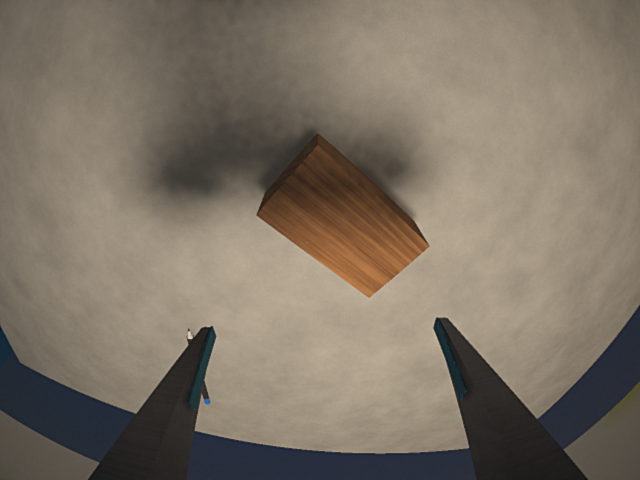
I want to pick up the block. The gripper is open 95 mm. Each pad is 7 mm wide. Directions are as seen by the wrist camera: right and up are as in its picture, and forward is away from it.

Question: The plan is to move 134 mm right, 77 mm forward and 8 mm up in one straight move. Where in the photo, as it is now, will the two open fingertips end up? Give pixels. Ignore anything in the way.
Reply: (448, 285) and (550, 274)

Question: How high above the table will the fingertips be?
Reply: 46 mm

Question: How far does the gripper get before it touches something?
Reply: All the way

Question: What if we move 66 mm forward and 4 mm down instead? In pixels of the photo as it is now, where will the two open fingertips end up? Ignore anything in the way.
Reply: (248, 309) and (397, 303)

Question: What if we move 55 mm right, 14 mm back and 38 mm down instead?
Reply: (342, 428) and (536, 393)

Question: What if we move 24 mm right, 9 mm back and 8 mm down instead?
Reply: (266, 358) and (489, 340)

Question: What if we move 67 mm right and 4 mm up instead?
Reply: (371, 323) and (551, 301)
